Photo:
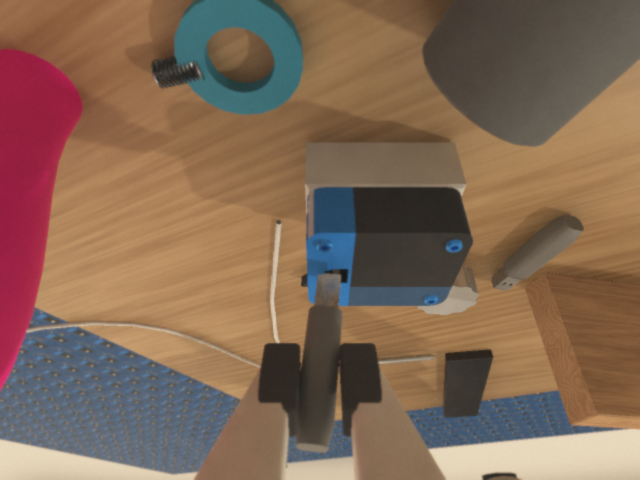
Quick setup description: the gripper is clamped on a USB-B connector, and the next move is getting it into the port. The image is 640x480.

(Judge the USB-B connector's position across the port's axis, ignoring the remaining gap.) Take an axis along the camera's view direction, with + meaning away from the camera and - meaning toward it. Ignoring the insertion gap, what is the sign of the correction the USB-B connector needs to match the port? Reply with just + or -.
+
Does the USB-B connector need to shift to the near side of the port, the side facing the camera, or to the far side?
far
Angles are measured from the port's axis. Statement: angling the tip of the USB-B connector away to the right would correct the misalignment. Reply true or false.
false
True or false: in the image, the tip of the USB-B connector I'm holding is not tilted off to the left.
True
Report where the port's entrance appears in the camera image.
(336, 276)
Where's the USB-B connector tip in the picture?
(329, 280)
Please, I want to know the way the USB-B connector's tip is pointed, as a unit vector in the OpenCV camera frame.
[0.10, -0.79, 0.60]
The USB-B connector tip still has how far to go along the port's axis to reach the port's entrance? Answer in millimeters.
3.1 mm
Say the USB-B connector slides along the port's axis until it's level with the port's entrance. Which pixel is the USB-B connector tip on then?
(329, 271)
